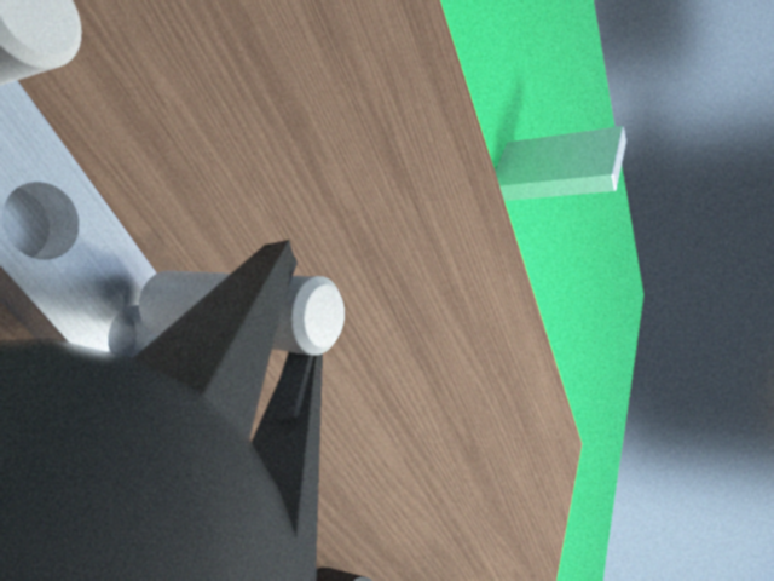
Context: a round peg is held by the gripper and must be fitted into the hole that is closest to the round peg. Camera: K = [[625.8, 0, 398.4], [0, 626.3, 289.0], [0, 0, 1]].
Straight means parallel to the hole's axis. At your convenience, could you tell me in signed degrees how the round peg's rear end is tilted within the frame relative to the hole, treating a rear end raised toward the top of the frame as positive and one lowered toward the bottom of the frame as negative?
-3°
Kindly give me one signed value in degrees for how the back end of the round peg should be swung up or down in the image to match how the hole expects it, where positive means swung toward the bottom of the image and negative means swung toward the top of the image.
-3°
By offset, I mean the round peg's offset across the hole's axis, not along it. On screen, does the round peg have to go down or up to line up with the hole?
Down
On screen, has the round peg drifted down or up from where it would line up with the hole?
Up
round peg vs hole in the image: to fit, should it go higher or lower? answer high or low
low
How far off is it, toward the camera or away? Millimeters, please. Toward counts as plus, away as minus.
-1.5 mm
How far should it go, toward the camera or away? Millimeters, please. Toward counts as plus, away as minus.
+1.5 mm
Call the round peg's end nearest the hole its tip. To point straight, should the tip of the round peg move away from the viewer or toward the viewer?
toward
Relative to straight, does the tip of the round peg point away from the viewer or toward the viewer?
away
